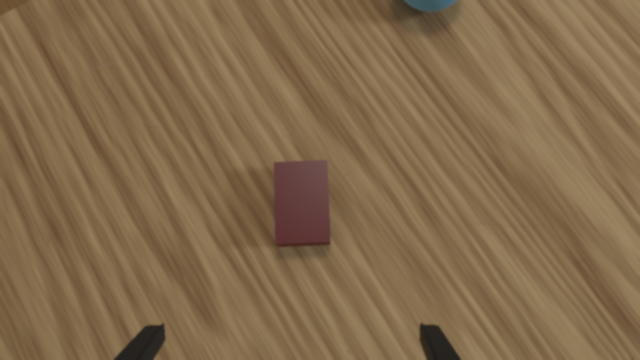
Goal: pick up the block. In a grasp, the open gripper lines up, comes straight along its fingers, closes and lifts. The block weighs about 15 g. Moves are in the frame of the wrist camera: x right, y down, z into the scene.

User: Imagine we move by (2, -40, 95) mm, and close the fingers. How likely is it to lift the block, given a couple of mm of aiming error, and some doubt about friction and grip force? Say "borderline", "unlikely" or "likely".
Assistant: likely

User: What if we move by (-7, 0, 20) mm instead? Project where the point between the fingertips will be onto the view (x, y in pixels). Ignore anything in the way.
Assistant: (273, 312)

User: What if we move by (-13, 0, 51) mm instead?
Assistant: (266, 290)
